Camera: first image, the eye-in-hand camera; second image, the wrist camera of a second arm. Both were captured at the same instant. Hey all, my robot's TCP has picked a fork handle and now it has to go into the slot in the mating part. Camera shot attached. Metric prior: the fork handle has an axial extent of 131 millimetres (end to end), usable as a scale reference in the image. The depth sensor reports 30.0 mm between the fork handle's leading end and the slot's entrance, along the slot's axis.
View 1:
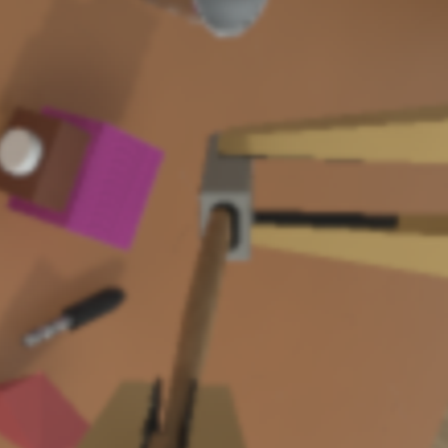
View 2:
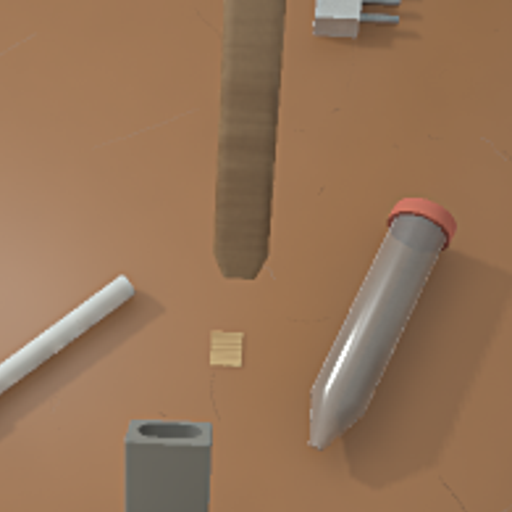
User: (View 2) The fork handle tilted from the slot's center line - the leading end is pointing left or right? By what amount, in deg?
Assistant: 0°
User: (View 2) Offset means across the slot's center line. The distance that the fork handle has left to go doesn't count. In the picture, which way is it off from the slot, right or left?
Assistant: right
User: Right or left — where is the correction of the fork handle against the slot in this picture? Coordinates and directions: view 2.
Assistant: Left
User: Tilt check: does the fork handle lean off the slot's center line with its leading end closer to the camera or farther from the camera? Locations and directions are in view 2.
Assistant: closer
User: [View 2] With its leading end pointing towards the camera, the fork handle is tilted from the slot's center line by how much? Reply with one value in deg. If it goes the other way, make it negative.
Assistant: 2
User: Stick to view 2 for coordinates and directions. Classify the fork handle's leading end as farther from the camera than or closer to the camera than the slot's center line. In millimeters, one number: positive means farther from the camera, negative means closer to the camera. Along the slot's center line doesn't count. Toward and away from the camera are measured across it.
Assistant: -0.6
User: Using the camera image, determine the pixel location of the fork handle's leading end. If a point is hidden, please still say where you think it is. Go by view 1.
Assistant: (219, 225)
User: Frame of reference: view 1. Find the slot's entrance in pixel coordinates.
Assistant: (224, 227)
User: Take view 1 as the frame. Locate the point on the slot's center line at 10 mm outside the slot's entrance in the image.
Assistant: (223, 243)
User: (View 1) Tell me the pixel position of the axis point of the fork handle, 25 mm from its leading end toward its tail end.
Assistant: (208, 275)
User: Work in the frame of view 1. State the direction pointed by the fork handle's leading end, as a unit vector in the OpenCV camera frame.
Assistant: [0.06, -0.35, 0.93]
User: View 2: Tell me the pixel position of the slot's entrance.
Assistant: (169, 430)
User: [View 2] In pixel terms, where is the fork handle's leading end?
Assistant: (239, 277)
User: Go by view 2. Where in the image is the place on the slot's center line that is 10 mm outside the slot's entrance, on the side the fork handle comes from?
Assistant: (170, 381)
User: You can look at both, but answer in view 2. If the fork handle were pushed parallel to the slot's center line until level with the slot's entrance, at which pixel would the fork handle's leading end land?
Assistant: (230, 434)
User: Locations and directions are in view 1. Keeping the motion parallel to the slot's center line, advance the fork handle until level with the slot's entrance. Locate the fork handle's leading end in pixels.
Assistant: (224, 177)
